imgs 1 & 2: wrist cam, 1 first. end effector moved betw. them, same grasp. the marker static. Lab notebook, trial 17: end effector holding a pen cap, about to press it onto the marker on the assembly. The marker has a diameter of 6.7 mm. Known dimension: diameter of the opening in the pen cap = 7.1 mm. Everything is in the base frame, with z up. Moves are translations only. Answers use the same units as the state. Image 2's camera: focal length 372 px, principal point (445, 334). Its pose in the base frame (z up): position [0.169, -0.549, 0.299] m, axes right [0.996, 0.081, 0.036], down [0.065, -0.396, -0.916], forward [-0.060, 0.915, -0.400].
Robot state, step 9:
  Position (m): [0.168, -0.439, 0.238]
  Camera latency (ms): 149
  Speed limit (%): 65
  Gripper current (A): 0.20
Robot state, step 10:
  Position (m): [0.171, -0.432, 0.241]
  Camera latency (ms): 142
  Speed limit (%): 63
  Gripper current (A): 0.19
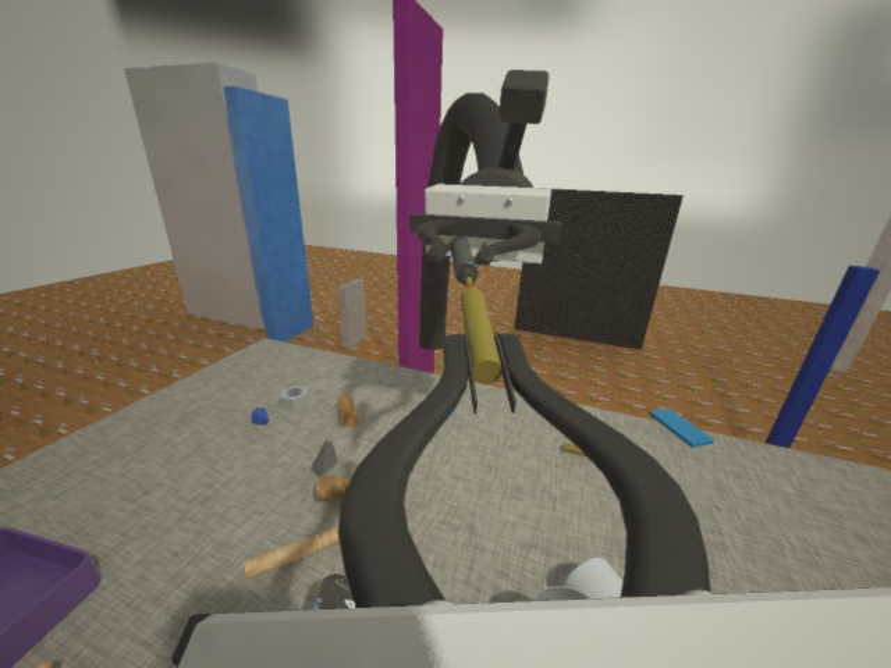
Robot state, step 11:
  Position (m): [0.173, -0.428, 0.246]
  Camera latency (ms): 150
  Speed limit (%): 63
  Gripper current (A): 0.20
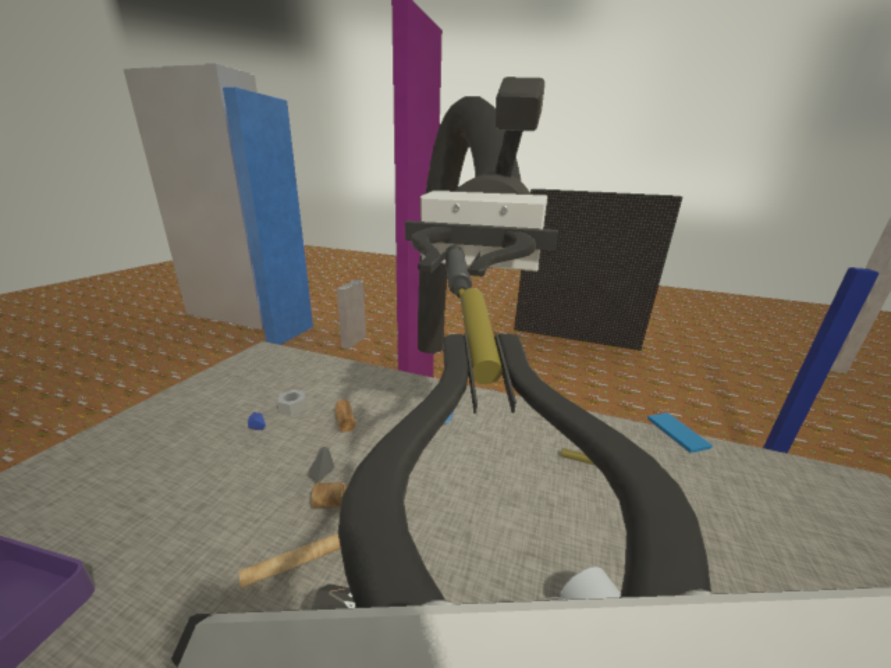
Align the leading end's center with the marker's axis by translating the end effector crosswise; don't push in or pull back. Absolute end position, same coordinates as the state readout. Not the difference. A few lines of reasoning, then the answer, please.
Now at [0.173, -0.428, 0.246]
Move by [-0.003, 0.000, -0.004]
x: 0.173 - 0.003 = 0.170
y: -0.428 + 0.000 = -0.428
z: 0.246 - 0.004 = 0.242
=> [0.170, -0.428, 0.242]
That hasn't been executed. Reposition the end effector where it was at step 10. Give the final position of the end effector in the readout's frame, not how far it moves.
[0.171, -0.432, 0.241]
